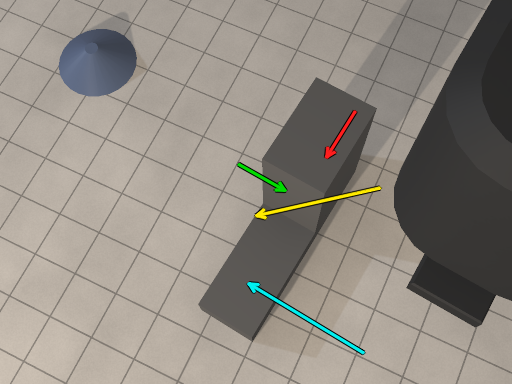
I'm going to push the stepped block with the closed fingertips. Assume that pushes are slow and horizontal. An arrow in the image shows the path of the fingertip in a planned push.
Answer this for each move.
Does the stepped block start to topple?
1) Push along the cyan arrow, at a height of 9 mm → No.
